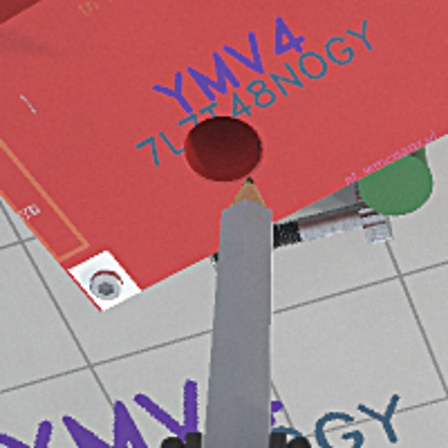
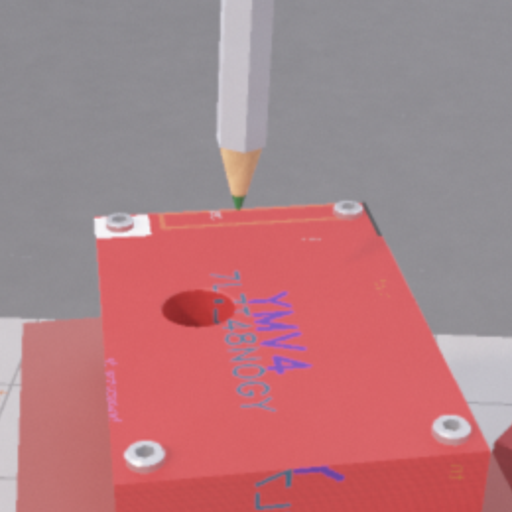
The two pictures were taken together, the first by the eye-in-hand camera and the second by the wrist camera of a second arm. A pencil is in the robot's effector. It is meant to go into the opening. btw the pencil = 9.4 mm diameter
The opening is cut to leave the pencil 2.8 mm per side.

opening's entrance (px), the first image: (222, 150)
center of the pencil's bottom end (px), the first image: (249, 179)
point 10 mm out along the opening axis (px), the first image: (221, 179)
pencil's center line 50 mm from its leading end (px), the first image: (240, 371)
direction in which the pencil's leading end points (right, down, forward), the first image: [0.03, -0.42, 0.91]
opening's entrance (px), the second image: (198, 306)
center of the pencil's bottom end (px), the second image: (238, 209)
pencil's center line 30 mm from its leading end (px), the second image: (245, 51)
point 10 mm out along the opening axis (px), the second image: (197, 263)
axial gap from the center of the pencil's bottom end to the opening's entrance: 26.9 mm
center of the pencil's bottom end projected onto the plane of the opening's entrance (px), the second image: (238, 332)
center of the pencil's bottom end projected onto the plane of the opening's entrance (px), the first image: (251, 99)
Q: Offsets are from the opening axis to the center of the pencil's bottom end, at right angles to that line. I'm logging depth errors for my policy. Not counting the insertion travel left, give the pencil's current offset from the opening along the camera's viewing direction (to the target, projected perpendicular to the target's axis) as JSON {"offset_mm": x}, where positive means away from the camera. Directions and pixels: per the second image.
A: {"offset_mm": -9.8}
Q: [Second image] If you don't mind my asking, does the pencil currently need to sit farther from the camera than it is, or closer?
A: farther
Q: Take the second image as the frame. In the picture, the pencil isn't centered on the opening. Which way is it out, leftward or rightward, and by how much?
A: Rightward, 7.8 mm
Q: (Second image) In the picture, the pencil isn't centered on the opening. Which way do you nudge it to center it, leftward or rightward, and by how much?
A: Leftward, 7.8 mm
